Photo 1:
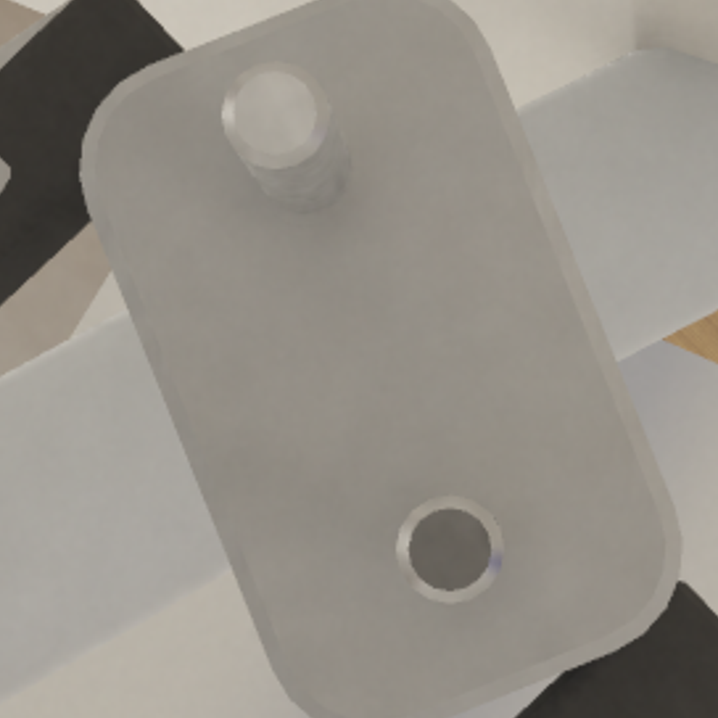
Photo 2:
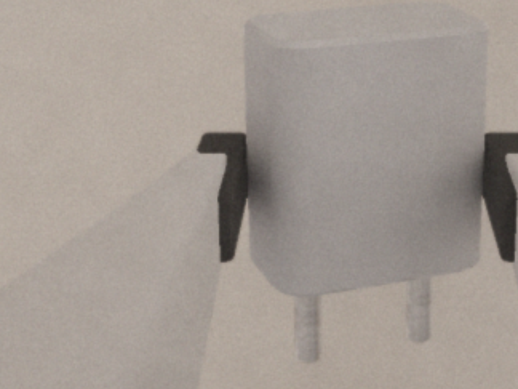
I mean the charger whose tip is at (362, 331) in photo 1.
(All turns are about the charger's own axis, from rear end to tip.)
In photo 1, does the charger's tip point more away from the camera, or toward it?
toward

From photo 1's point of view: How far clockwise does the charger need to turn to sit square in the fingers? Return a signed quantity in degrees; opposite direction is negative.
-21

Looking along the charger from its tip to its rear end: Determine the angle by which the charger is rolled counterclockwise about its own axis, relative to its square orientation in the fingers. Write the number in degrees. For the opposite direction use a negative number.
-21

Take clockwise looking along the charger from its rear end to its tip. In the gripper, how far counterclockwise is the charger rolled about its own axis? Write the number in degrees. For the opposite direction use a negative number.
21

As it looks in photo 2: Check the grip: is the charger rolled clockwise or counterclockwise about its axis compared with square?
counterclockwise

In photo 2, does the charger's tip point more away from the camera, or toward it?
away
